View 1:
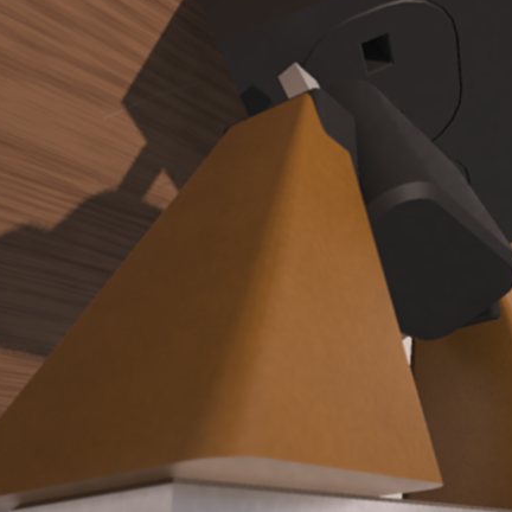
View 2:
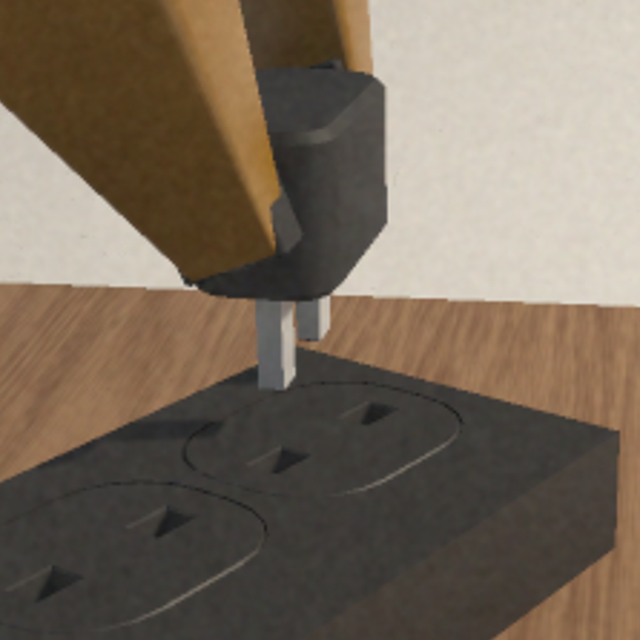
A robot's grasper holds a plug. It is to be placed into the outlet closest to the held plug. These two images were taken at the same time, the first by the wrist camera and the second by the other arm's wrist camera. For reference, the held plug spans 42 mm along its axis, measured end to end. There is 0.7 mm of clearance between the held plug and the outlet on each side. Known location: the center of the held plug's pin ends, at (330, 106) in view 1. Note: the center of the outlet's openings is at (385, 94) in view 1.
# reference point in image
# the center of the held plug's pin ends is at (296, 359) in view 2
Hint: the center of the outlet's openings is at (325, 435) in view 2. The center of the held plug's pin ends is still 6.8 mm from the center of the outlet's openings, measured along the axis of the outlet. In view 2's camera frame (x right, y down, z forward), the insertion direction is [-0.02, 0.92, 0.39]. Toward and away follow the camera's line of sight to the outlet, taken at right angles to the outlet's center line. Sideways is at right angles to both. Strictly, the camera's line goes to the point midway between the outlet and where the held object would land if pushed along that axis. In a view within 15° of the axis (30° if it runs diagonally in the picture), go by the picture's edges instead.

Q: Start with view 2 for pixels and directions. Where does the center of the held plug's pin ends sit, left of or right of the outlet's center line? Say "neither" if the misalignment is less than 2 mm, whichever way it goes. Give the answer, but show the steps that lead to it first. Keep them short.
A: Leading end at (296, 359), outlet at (325, 435)
Gap along the axis ≈ 6.8 mm
Pushed straight in, it lands at (297, 398)
Its miss has a component of 26.3 px left
Scale that way ≈ 6.38 px/mm
Offset = 26.3 / 6.38 = 4.1 mm
Answer: left

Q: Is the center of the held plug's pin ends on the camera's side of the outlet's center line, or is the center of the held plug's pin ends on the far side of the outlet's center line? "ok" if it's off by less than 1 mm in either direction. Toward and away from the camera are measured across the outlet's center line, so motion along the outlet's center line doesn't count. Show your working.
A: View 2: leading end at (296, 359), outlet at (325, 435)
View 1: leading end at (330, 106), outlet at (385, 94)
Let g be the gap along the axis, d the offset away from view 2's camera, and s the offset to the right in view 2
s ≈ -4.1 mm
In view 2 it looks 12.3 mm out along the axis: 0.92 g + 0.4 d = 12.3
In view 1 it looks -3.7 mm out along the axis: 0.72 g - 0.64 d - 0.28 s = -3.7
Solving: g = 6.8 mm, d = 15.2 mm
Answer: far side

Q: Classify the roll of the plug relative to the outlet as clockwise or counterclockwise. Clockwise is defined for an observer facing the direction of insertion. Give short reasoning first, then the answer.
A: Across its leading end, its midline runs from (284, 358) to (308, 360)
Matched to the outlet, that would run from (286, 356) to (305, 361)
So it's rolled about 24° counterclockwise
Answer: counterclockwise
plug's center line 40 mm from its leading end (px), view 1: (420, 267)
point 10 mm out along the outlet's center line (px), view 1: (404, 124)
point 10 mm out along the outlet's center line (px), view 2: (323, 375)
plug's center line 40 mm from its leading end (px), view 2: (287, 113)
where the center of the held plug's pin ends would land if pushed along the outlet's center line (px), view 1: (319, 85)
